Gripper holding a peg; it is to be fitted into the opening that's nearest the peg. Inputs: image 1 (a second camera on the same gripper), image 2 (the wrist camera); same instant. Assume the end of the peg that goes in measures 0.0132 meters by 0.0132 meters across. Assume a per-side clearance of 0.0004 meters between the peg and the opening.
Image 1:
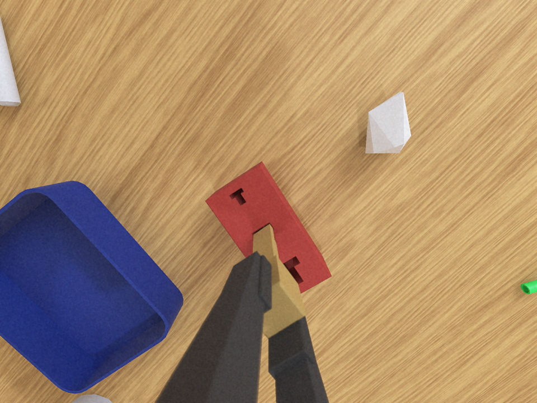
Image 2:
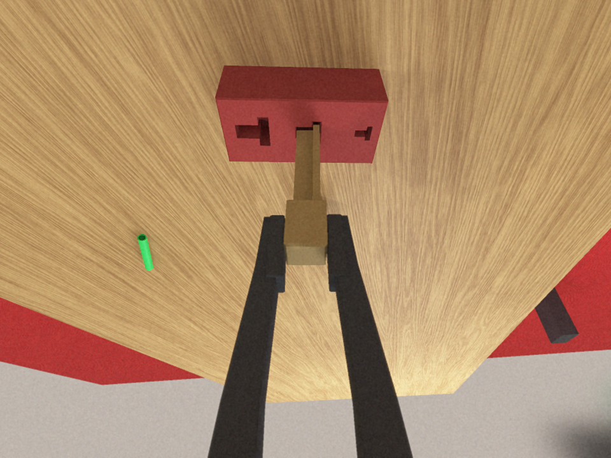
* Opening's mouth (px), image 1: [266, 237]
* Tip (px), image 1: [267, 236]
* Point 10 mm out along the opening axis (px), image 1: [265, 242]
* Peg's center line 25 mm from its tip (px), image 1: [268, 251]
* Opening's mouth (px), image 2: [308, 132]
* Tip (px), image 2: [308, 134]
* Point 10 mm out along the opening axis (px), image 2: [308, 143]
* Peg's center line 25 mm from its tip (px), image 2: [307, 164]
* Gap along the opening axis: 0.4 mm
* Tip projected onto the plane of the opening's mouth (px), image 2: [308, 133]
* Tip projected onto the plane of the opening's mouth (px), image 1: [267, 236]
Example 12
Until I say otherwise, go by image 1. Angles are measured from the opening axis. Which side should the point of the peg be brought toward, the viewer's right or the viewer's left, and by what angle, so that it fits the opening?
The viewer's right, 2°
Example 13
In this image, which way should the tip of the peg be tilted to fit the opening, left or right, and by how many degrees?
Right, 2 degrees
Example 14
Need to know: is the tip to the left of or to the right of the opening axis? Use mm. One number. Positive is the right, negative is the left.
0.6
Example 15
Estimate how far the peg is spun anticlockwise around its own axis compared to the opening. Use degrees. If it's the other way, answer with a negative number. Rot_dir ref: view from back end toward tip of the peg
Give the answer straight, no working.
2
